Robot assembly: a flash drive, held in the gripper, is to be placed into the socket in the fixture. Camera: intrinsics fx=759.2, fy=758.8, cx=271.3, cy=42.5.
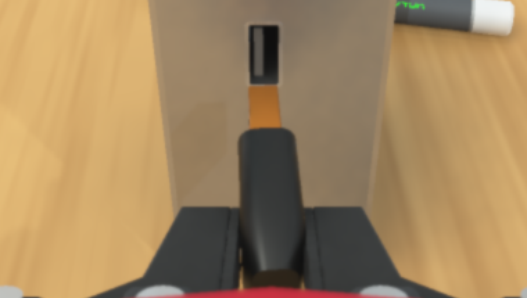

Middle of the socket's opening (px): (263, 55)
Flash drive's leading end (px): (263, 113)
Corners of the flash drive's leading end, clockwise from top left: (247, 85), (277, 84), (277, 141), (249, 142)
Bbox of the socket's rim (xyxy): [248, 24, 279, 84]
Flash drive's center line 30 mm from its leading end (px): (274, 276)
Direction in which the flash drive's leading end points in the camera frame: [-0.05, -0.60, 0.80]
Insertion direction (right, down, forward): [0.00, -0.60, 0.80]
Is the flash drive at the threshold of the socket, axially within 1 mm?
No
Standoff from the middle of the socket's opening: 9.1 mm
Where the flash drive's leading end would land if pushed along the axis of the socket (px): (263, 76)
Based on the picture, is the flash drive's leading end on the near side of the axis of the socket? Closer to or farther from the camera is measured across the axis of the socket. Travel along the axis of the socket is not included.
No
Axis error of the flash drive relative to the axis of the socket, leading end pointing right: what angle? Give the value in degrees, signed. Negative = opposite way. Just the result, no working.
-3
